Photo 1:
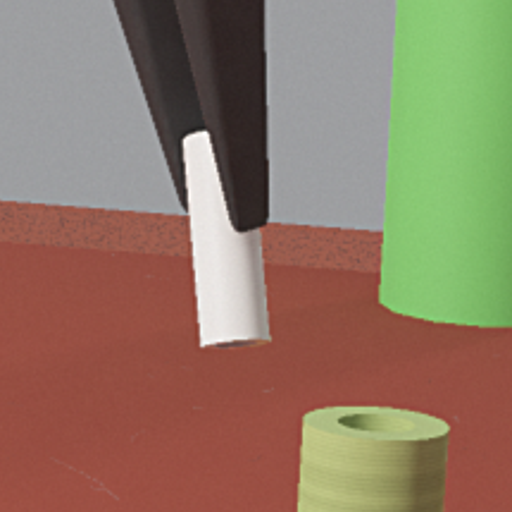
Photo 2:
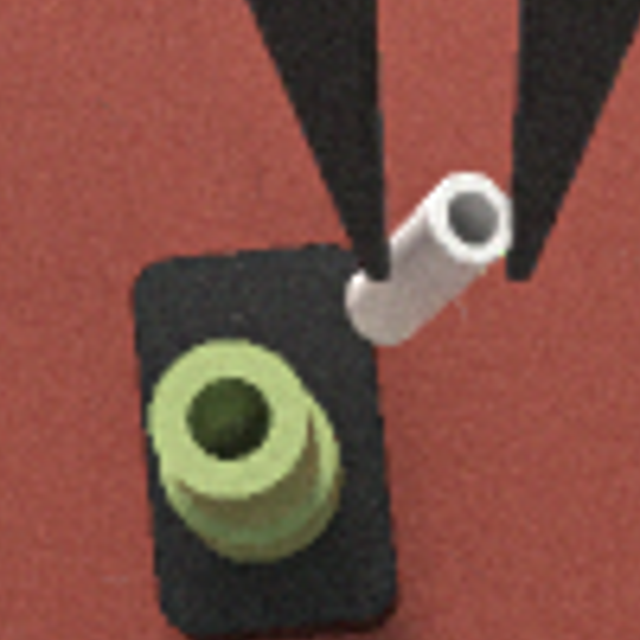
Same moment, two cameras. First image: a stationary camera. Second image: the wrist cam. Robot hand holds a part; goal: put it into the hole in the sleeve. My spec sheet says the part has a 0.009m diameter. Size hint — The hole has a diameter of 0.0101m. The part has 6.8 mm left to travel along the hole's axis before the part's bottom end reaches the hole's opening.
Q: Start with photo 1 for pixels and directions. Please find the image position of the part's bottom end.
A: (235, 344)
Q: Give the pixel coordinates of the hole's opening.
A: (376, 423)
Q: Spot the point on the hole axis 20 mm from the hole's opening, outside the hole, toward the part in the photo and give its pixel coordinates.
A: (386, 268)
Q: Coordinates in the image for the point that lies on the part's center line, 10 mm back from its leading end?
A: (229, 268)
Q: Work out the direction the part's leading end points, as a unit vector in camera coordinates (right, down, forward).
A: [0.09, 0.98, -0.15]
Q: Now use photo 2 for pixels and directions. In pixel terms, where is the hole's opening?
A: (229, 418)
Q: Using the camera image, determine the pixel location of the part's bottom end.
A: (384, 305)
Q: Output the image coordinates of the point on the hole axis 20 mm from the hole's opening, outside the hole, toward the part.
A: (204, 366)
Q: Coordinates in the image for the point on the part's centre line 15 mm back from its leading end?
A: (429, 261)
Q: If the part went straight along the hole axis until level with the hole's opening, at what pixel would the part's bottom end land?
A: (386, 325)
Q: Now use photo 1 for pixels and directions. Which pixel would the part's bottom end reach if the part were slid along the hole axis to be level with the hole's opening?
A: (232, 395)
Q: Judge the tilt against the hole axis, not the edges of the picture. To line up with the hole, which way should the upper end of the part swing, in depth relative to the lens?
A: Toward the lens
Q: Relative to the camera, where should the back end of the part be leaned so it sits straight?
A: Toward the camera
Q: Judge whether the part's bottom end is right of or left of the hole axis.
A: Left
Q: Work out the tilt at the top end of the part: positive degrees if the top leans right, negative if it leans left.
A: -9°
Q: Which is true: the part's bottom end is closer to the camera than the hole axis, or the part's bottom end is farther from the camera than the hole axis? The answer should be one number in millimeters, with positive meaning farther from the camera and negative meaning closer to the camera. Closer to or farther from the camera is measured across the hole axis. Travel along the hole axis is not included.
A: +10.8
